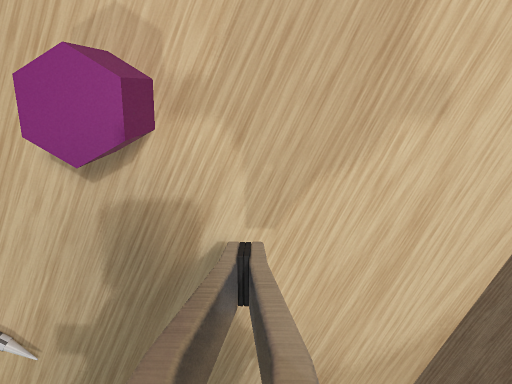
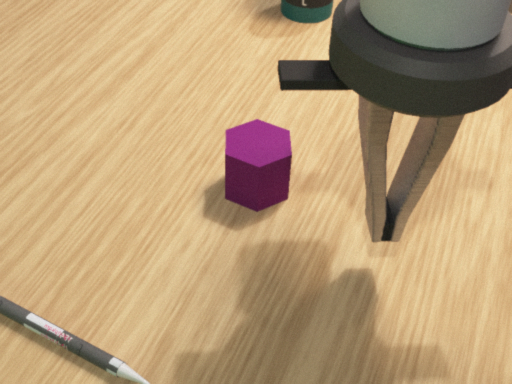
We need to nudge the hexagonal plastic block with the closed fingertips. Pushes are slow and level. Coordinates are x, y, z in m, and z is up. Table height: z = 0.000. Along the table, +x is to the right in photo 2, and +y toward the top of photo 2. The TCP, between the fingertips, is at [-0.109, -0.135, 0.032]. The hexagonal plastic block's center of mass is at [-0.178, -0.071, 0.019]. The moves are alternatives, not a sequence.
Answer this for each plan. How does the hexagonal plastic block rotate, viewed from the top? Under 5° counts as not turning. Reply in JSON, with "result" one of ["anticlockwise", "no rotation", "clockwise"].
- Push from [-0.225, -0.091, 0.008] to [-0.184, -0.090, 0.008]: {"result": "anticlockwise"}
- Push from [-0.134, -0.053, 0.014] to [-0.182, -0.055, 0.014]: {"result": "anticlockwise"}
